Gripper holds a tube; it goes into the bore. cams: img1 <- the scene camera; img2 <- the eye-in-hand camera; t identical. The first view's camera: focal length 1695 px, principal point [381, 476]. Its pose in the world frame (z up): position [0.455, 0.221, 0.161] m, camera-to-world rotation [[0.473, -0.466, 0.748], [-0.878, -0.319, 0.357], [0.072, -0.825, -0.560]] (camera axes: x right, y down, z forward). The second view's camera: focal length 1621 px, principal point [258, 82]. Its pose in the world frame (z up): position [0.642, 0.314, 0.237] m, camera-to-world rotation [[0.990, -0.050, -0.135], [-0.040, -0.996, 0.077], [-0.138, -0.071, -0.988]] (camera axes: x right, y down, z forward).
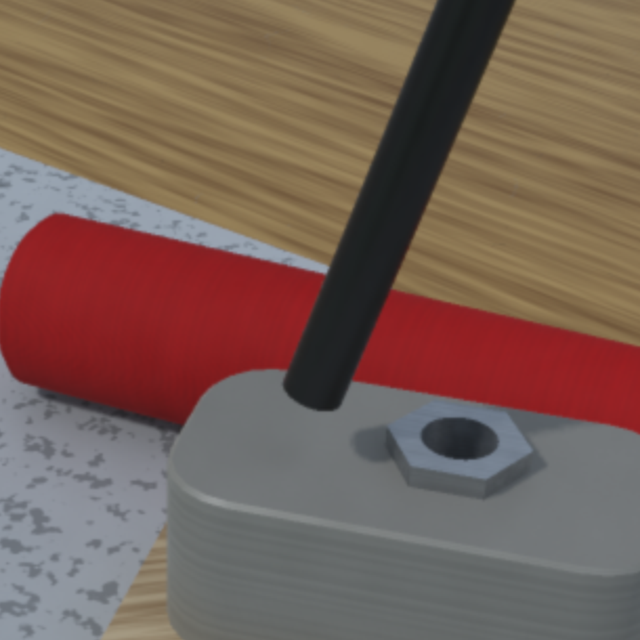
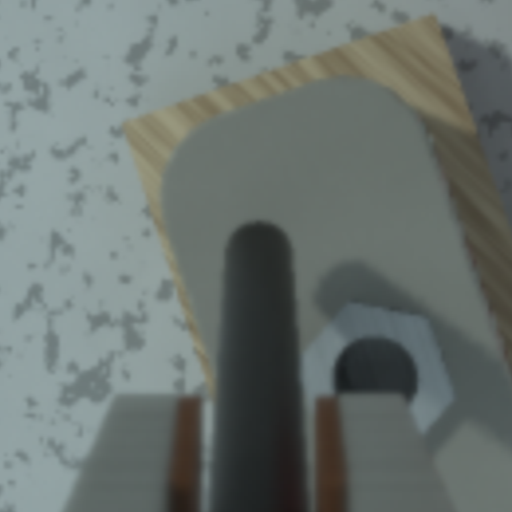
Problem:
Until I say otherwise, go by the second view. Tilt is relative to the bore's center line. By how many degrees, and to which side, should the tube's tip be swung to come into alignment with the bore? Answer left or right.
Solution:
7.7 degrees, right

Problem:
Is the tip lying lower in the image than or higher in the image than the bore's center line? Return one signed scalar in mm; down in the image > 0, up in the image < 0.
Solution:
-15.1

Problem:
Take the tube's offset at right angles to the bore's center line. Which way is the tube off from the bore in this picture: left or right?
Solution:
left

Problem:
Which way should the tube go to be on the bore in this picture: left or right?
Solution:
right

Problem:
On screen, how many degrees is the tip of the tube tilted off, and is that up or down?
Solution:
14.6°, up

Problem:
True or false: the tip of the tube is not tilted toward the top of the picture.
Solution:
False
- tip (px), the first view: [312, 392]
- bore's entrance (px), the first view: [459, 438]
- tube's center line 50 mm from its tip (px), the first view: [462, 33]
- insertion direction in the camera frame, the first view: [-0.07, 0.83, 0.56]
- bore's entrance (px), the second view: [375, 379]
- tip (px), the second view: [258, 254]
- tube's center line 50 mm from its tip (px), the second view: [258, 420]
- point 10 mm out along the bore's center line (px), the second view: [369, 389]
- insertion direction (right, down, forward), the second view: [0.14, 0.07, 0.99]
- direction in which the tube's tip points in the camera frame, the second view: [0.00, -0.18, 0.98]
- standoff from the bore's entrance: 7.8 mm
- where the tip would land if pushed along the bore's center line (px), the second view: [267, 252]
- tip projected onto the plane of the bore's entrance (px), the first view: [309, 443]
